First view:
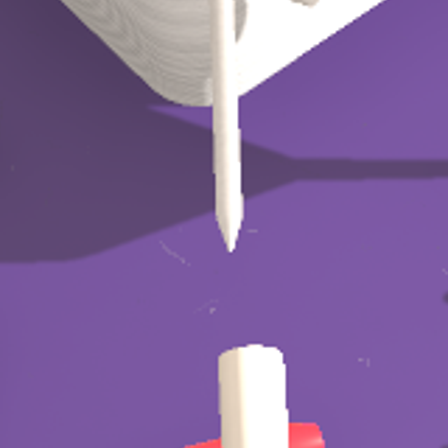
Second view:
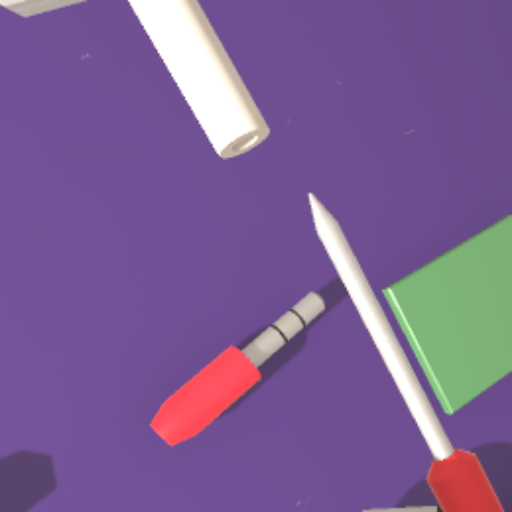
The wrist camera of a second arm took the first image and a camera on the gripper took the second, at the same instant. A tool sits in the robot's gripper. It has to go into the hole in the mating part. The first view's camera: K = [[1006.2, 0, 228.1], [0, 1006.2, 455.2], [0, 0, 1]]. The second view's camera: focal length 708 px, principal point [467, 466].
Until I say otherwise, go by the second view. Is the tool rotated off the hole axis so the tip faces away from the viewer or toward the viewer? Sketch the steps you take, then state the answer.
If it were straight, the tool would be seen about 80° from end-on
It's seen about 84° from end-on
Its tail end leans 84 - 80 = 4° away from the viewer, so its tip points toward the viewer
Answer: toward
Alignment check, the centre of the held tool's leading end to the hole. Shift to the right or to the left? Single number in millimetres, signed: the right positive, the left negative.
-3.8
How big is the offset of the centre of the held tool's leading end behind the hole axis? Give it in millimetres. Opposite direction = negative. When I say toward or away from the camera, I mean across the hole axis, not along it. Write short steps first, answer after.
The second view: tip at [309, 193], hole at [244, 143]
The first view: tip at [230, 251], hole at [250, 358]
Let g be the gap along the axis, d the offset away from the second view's camera, and s the offset to the right in the second view
s ≈ 3.8 mm
In the second view it looks 7.7 mm out along the axis: 0.97 g + 0.25 d - 0.01 s = 7.7
In the first view it looks 10.9 mm out along the axis: 0.94 g - 0.32 d + 0.14 s = 10.9
Solving: g = 9.3 mm, d = -5.1 mm
Answer: -5.1
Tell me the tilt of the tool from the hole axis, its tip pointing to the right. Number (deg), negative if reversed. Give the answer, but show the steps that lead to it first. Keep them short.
Tip at [309, 193]
30 mm back along its center line: [425, 417]
If it were straight, that would be at [434, 415]
The difference has a component of 8.0 px to the left
At about 7.8 px/mm, that's 8.0 / 7.8 = 1.0 mm
Its tail end leans asin(1.0 / 30) = 2° that way, so its tip points to the right
Answer: 2
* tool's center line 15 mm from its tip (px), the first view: [225, 127]
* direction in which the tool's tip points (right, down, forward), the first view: [0.03, 0.94, -0.33]
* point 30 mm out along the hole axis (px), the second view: [370, 363]
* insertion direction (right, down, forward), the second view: [-0.47, -0.85, -0.24]
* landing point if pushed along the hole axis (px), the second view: [266, 116]
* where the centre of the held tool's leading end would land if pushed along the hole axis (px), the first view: [234, 336]
